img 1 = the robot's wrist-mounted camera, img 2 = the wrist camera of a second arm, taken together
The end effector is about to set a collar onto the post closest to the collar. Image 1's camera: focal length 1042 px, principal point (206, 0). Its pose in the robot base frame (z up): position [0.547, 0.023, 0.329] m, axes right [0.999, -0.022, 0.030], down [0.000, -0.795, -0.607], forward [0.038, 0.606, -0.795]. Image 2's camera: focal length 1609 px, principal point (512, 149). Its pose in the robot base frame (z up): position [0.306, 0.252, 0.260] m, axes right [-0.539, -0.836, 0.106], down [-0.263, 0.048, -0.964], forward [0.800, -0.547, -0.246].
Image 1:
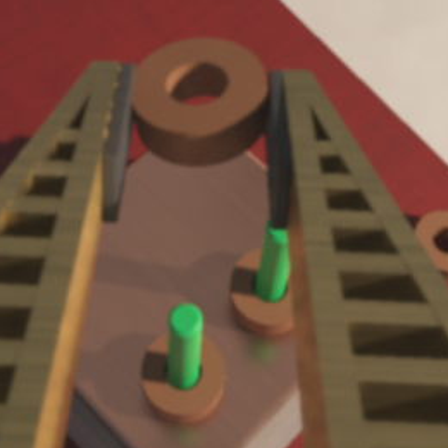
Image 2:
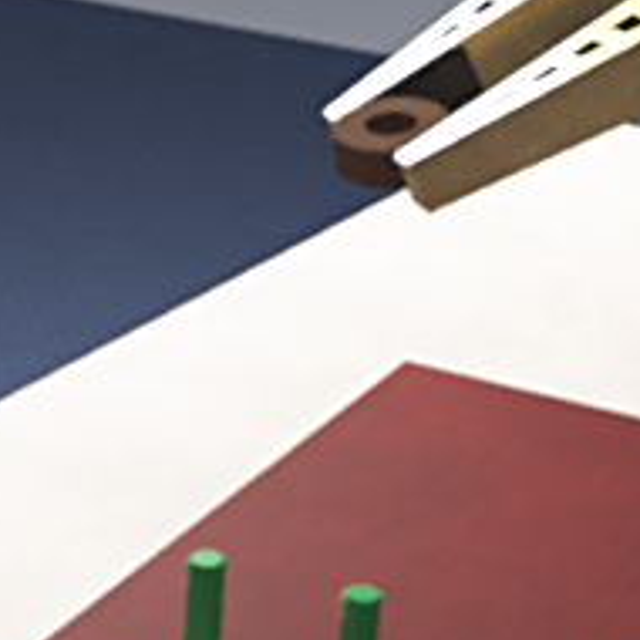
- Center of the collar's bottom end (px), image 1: (202, 118)
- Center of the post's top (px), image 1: (184, 318)
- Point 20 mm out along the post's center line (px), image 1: (186, 284)
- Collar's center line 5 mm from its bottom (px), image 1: (199, 95)
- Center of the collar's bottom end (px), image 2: (394, 161)
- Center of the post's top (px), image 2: (362, 593)
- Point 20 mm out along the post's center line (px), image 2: (371, 500)
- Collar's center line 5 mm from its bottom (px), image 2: (392, 137)
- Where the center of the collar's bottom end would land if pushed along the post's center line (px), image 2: (355, 590)
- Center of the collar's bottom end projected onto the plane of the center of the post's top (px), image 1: (191, 315)
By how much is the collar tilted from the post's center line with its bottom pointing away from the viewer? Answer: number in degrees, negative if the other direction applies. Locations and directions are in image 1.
-13
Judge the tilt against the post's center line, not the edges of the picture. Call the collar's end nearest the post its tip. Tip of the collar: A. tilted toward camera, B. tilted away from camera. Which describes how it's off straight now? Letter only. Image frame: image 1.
A
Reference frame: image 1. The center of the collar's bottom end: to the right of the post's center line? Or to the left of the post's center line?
Right
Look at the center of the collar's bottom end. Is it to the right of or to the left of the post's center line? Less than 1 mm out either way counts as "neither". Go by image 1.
Right
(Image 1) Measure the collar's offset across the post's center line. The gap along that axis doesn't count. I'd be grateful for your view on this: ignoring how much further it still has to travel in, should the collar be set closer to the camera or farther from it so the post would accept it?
closer
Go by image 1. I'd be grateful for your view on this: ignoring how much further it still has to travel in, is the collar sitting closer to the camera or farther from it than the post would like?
farther
